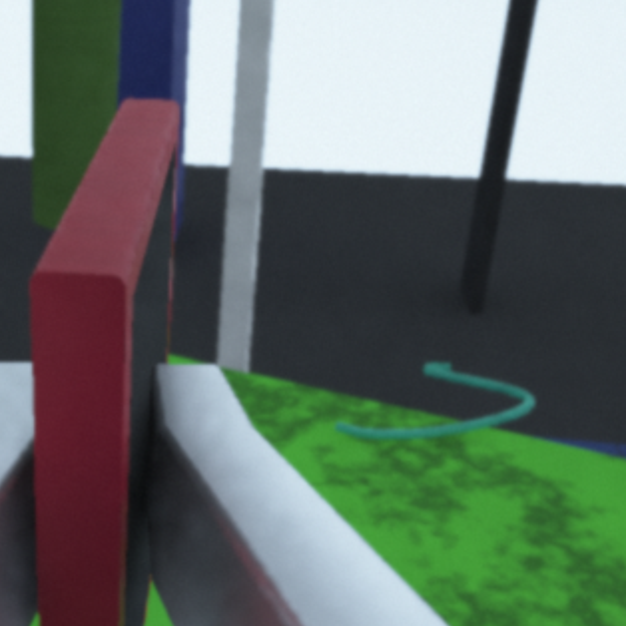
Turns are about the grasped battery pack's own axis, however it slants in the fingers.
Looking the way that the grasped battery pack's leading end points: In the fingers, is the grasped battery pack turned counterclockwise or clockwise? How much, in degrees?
0 degrees
